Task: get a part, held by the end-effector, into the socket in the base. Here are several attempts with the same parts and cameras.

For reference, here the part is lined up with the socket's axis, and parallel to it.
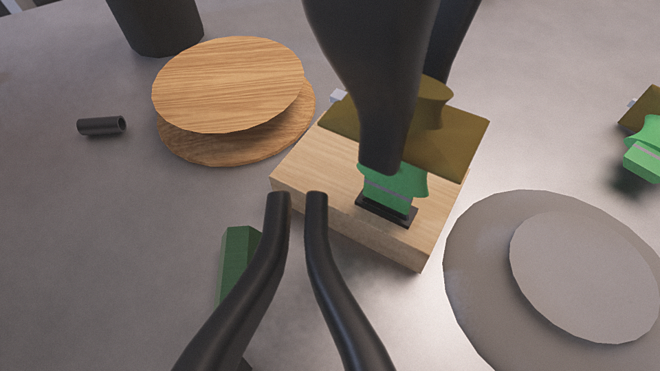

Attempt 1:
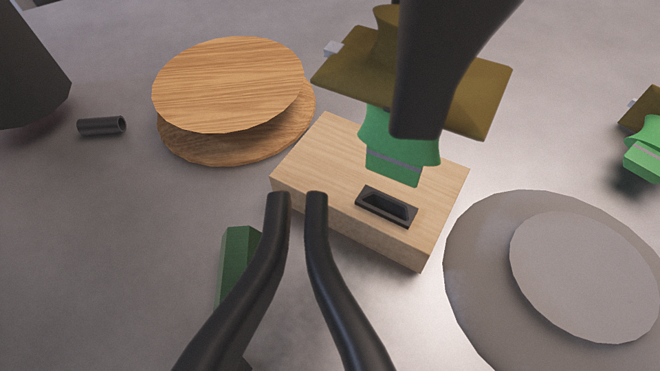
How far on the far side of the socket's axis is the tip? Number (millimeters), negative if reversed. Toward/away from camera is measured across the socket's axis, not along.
0.0
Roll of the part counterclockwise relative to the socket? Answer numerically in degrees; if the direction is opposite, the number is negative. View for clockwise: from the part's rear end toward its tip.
2
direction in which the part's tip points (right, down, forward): [0.04, 0.54, 0.84]

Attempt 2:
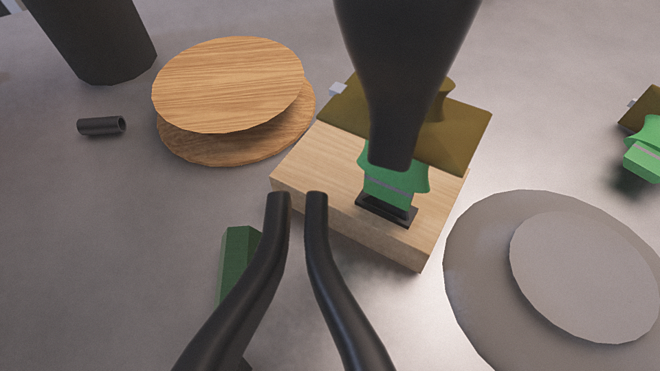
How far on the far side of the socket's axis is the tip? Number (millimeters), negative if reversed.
0.1
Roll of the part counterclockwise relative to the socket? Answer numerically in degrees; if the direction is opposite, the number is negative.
0
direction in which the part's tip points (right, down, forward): [0.02, 0.57, 0.82]

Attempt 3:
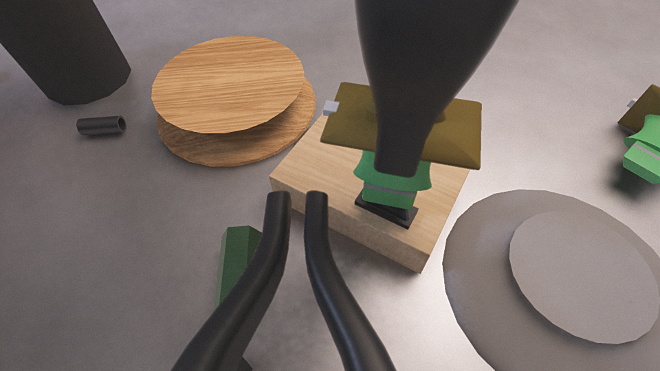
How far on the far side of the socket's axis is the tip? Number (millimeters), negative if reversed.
0.0
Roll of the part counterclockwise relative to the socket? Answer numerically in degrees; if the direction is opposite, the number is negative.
16
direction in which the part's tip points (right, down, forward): [0.02, 0.57, 0.82]
